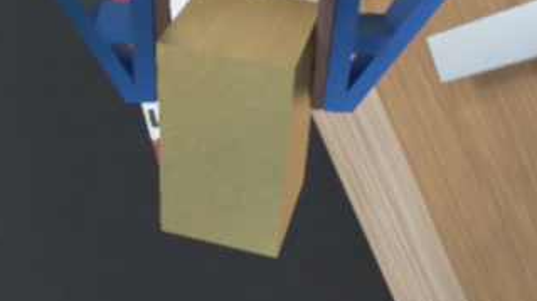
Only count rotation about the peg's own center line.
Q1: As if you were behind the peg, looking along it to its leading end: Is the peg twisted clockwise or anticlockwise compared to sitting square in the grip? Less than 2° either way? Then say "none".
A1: Clockwise
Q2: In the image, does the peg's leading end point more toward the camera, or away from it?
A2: Away
